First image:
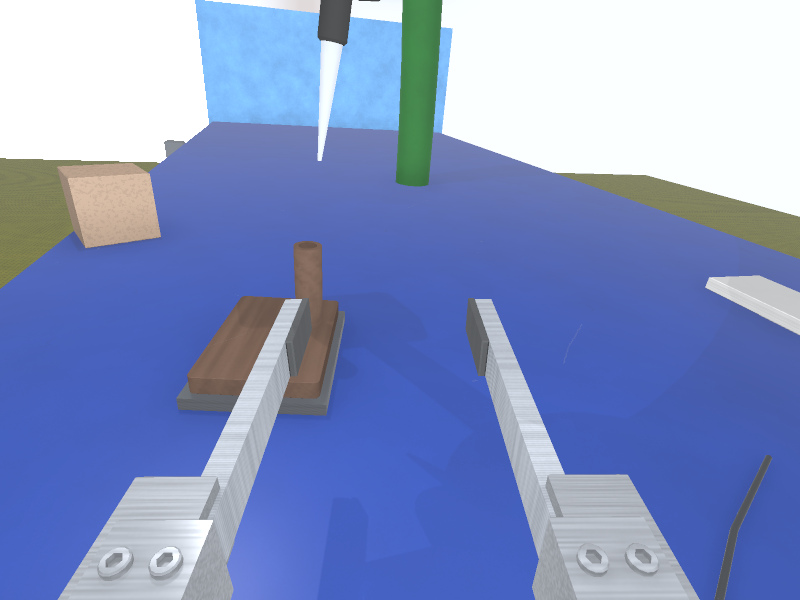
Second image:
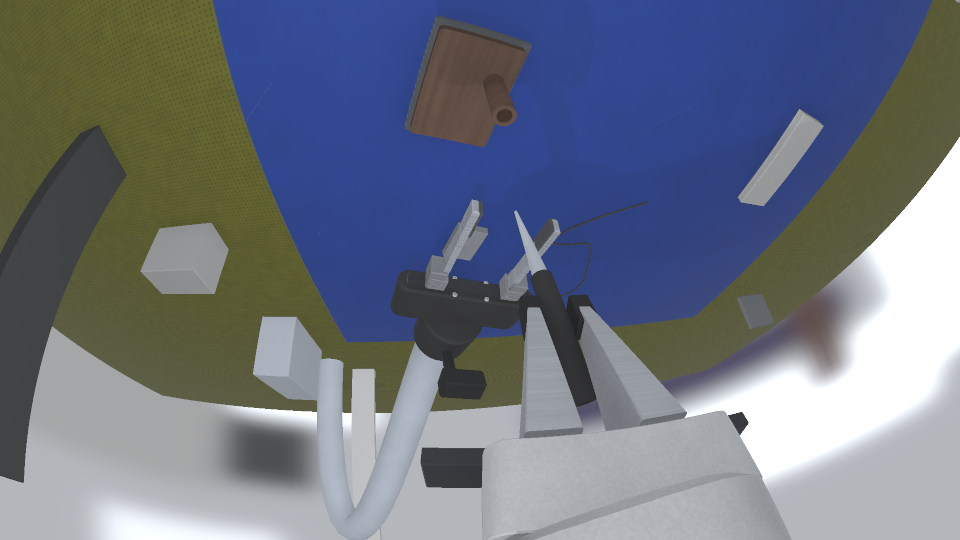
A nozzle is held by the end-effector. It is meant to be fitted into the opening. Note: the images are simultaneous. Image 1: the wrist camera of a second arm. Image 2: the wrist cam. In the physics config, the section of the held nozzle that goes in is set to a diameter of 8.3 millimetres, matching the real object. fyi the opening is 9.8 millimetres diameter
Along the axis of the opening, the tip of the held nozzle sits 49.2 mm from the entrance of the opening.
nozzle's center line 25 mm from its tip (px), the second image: (529, 245)
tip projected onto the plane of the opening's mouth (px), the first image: (320, 269)

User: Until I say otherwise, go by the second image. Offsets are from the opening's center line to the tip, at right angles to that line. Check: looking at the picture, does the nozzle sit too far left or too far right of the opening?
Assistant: Too far left

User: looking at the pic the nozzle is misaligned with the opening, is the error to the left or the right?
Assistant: to the left

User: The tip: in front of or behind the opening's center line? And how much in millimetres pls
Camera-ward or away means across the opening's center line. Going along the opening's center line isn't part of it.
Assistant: 32 mm behind

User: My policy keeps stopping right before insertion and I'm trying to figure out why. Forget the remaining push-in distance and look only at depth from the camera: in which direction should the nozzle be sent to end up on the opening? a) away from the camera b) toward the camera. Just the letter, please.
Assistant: b
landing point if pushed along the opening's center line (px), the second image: (502, 158)
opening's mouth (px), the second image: (504, 115)
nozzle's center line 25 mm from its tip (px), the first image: (326, 96)
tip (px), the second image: (515, 211)
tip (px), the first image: (319, 160)
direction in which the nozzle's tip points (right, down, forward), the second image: [-0.23, -0.81, 0.54]

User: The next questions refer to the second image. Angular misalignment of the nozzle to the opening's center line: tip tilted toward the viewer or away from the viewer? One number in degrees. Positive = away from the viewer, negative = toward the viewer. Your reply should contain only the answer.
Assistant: -2.2

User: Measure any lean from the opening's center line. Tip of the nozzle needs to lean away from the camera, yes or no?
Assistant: Yes

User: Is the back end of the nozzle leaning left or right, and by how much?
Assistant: Right, 6.5°
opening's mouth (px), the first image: (307, 245)
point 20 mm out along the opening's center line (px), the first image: (306, 208)
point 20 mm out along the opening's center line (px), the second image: (510, 133)

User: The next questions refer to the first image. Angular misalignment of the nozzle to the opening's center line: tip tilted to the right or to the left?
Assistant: left

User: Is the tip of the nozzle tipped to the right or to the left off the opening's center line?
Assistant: left

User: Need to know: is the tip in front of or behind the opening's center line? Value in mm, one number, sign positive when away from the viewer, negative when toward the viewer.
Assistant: -33

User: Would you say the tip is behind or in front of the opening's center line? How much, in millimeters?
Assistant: 33 mm in front
